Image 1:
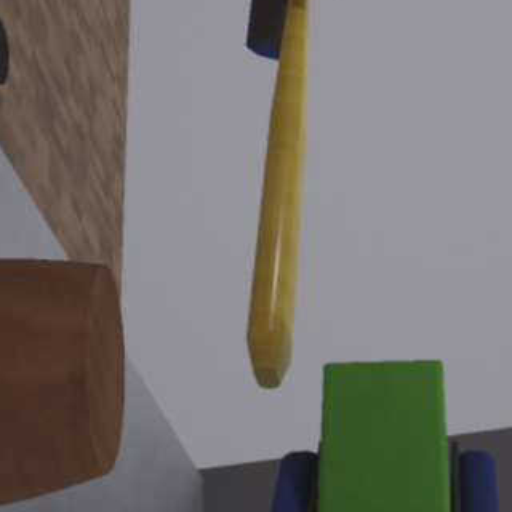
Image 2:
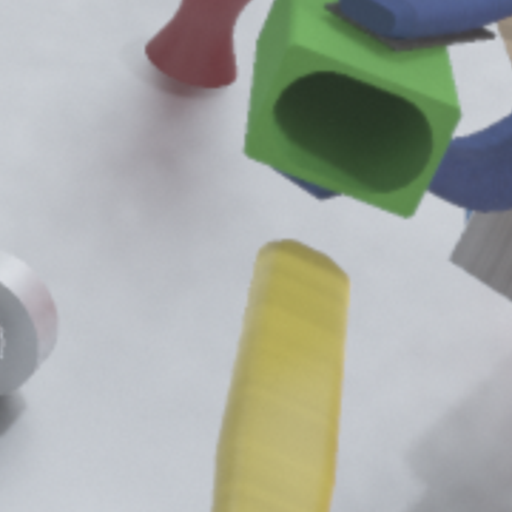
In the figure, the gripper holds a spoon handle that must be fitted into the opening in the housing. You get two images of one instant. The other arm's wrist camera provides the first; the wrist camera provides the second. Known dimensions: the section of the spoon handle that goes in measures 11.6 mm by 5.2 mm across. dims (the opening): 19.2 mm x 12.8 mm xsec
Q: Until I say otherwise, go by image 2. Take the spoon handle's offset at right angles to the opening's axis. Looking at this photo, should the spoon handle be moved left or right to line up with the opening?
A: It should be moved right.
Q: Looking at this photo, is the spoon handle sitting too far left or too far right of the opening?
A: It's sitting too far left.
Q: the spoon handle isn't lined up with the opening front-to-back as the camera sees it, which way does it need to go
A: forward, toward the camera
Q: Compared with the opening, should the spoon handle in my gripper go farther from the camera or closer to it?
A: It should go closer to the camera.
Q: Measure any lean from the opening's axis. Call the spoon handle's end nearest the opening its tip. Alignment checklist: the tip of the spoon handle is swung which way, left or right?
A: right
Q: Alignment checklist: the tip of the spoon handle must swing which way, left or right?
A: left
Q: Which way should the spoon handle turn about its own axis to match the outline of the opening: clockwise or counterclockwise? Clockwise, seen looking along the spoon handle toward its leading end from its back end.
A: counterclockwise
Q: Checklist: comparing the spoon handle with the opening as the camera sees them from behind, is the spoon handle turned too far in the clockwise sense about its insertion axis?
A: Yes
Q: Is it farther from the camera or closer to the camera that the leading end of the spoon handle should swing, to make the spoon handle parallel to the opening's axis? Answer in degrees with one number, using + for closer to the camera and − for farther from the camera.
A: +1
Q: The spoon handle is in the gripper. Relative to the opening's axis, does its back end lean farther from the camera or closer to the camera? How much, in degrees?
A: 1° closer
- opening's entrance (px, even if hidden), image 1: [384, 393]
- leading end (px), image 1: [266, 377]
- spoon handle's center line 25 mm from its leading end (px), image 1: [280, 223]
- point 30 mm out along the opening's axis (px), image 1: [383, 204]
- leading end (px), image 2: [305, 257]
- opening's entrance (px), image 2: [352, 133]
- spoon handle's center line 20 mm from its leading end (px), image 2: [293, 340]
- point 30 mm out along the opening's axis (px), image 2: [357, 250]
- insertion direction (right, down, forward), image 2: [0.02, -0.34, 0.94]
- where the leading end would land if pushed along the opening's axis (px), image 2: [305, 249]
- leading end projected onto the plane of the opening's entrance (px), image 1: [265, 394]
